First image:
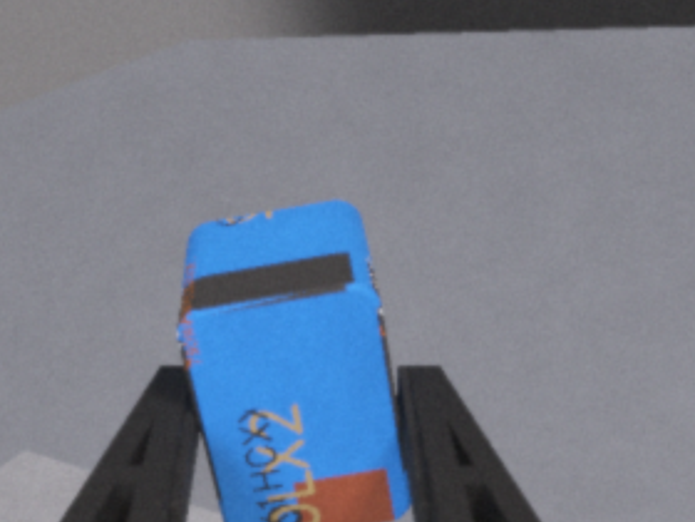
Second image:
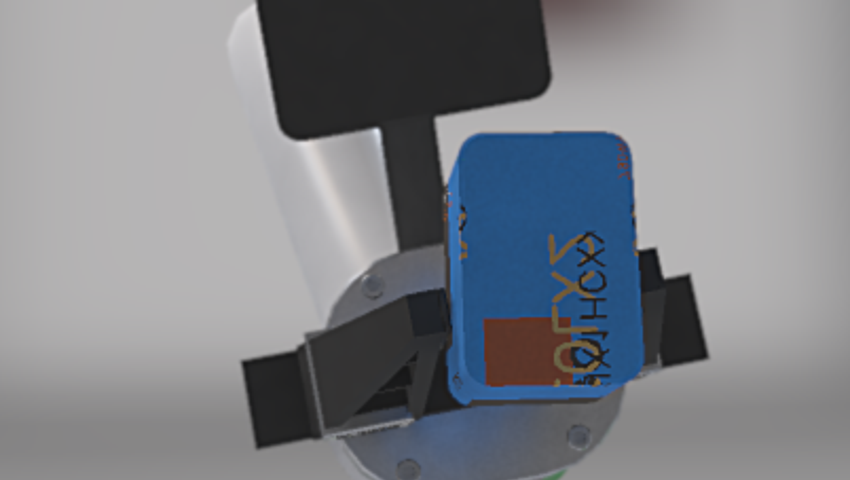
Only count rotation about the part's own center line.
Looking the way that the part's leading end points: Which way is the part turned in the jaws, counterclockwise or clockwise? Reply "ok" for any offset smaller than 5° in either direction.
counterclockwise
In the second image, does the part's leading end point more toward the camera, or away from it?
toward
